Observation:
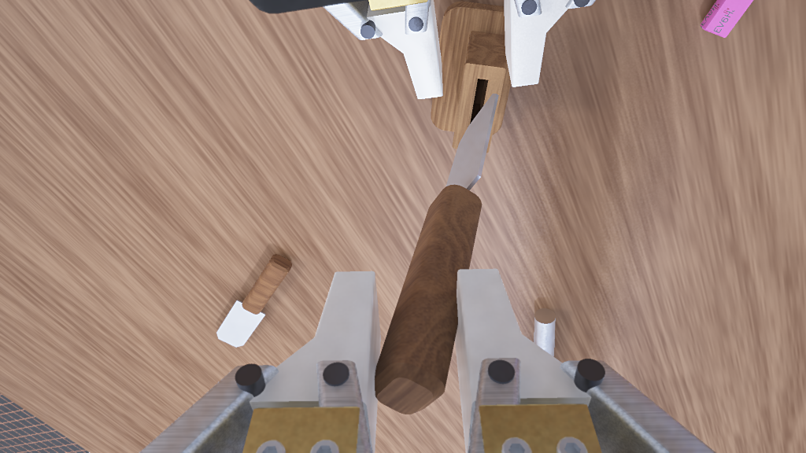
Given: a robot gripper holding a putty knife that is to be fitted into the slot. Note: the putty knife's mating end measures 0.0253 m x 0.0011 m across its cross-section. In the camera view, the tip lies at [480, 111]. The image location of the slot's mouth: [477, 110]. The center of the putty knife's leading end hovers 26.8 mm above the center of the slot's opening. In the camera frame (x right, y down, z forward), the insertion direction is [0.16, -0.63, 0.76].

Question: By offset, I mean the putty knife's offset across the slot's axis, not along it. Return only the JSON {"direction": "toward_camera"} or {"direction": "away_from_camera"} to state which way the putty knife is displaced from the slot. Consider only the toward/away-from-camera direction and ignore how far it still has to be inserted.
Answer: {"direction": "toward_camera"}
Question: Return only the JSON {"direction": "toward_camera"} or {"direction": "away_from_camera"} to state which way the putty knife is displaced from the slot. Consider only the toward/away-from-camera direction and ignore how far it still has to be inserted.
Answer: {"direction": "toward_camera"}
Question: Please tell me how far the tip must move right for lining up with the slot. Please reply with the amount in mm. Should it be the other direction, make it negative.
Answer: -1.3
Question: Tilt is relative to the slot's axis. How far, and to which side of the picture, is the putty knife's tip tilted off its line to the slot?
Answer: 5° to the right
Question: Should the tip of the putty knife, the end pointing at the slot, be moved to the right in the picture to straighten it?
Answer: No
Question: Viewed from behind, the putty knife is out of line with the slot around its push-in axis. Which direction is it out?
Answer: Clockwise
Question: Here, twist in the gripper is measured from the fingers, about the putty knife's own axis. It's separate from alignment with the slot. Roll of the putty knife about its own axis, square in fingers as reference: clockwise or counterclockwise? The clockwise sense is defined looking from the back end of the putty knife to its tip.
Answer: Clockwise
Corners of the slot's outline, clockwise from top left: [477, 79], [488, 80], [477, 139], [467, 138]
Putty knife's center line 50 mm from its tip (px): [461, 182]
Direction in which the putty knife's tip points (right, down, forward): [0.23, -0.62, 0.75]
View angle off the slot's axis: 26°
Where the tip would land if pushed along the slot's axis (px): [483, 82]
